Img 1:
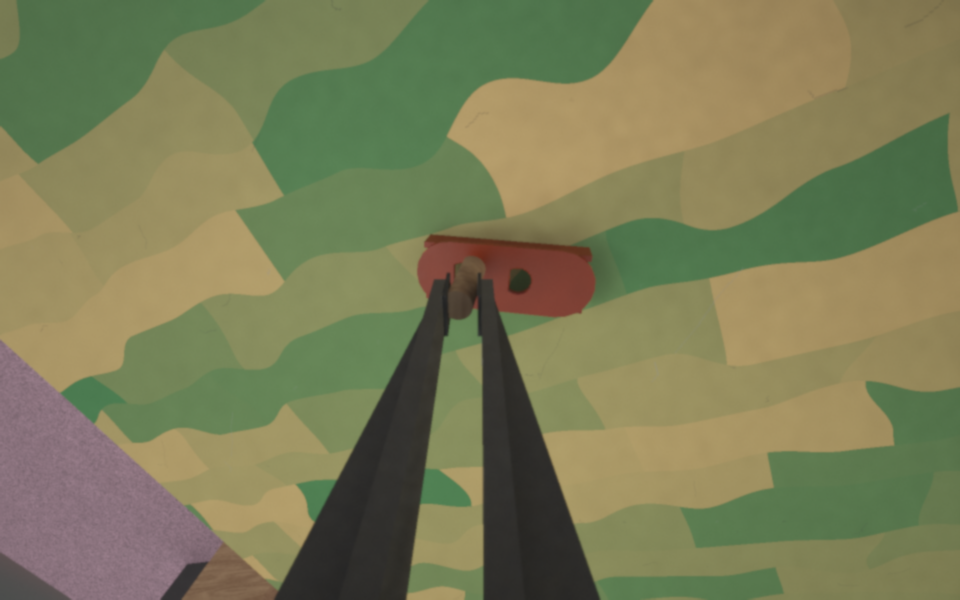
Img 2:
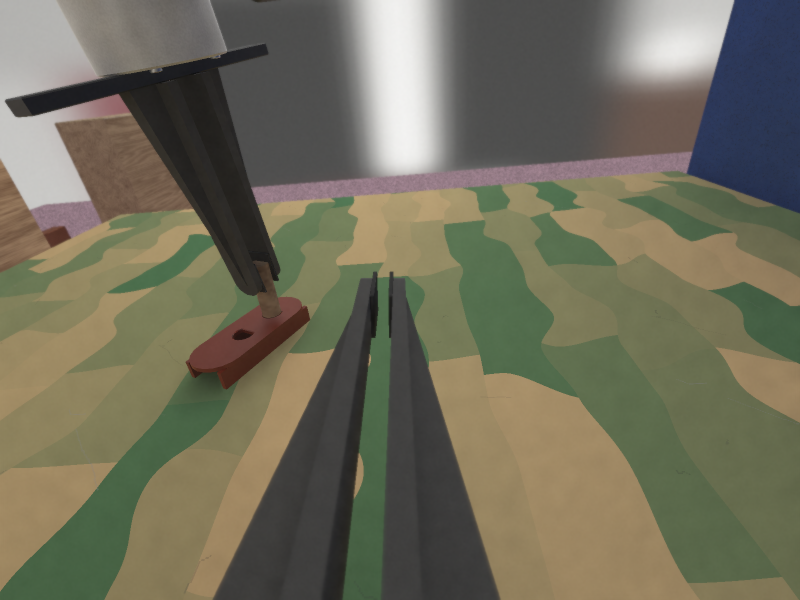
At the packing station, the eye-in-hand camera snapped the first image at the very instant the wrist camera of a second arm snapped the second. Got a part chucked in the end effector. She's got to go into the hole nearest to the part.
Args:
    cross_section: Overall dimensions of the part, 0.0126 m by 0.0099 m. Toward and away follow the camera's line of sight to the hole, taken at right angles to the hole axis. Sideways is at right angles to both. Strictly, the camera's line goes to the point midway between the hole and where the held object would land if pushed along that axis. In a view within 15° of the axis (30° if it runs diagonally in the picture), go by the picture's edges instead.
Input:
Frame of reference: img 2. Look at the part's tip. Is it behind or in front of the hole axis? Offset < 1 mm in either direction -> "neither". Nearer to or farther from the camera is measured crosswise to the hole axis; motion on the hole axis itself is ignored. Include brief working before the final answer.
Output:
Img 2: tip at (272, 312), hole at (272, 312)
Img 1: tip at (472, 268), hole at (462, 276)
Let g be the gap along the axis, d the offset away from img 2's camera, and s the offset to the right in img 2
s ≈ 0.1 mm
In img 2 it looks 0.0 mm out along the axis: 0.88 g + 0.47 d = 0.0
In img 1 it looks -5.2 mm out along the axis: 0.45 g + 0.85 d - 0.29 s = -5.2
Solving: g = 4.5 mm, d = -8.5 mm
Final answer: In front
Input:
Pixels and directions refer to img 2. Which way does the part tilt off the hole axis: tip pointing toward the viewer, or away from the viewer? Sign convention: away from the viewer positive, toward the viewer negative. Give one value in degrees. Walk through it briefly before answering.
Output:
If it were straight, the part would be seen about 62° from end-on
It's seen about 61° from end-on
Its tail end leans 62 - 61 = 1° toward the viewer, so its tip points away from the viewer
Final answer: 1
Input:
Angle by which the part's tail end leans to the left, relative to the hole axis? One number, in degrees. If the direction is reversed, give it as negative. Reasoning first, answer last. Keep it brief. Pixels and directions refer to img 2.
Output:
Tip at (272, 312)
30 mm back along its center line: (260, 273)
If it were straight, that would be at (260, 273)
The difference has a component of 0.1 px to the right
At about 1.63 px/mm, that's 0.1 / 1.63 = 0.1 mm
Its tail end leans asin(0.1 / 30) = 0° that way
Final answer: 0
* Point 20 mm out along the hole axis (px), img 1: (454, 294)
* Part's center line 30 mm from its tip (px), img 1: (460, 297)
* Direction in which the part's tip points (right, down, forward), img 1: [0.14, -0.46, 0.88]
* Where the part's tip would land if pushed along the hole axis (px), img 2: (273, 318)
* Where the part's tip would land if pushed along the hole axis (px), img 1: (473, 264)
